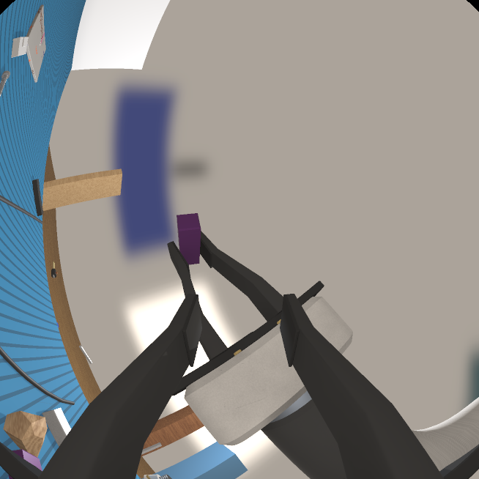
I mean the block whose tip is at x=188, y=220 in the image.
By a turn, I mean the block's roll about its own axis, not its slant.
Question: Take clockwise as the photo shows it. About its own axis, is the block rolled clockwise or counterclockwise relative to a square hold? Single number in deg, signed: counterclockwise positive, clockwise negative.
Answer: -21
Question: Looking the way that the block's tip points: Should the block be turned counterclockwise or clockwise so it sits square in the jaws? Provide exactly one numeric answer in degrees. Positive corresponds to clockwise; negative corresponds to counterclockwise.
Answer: +21
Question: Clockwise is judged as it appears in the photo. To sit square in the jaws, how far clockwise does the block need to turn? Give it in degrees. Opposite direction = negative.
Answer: -21
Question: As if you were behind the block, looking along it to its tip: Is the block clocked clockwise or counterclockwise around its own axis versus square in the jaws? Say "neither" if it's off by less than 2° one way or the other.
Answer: counterclockwise
